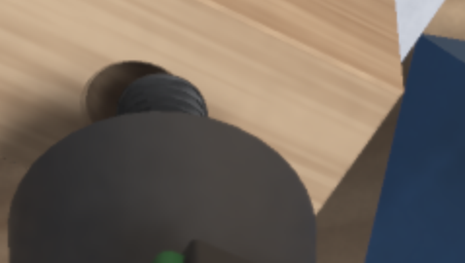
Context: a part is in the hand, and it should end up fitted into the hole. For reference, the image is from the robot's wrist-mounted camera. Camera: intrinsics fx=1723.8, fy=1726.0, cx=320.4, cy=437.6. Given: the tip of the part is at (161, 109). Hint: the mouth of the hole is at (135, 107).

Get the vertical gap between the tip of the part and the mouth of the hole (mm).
1 mm
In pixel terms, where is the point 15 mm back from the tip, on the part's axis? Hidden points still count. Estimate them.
(163, 221)
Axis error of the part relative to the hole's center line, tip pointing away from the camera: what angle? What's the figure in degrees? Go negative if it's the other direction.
-1
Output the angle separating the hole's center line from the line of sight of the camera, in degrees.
36°
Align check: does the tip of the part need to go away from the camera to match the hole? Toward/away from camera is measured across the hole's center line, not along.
Yes
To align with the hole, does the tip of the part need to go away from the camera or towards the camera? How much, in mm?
Away, 1 mm
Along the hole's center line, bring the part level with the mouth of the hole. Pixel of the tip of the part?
(162, 104)
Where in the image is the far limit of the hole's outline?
(132, 148)
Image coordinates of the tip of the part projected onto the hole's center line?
(135, 112)
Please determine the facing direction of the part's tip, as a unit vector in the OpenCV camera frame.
[-0.07, -0.73, 0.68]
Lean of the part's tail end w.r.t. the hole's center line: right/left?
Right
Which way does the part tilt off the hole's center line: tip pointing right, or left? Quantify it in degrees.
Left, 3°
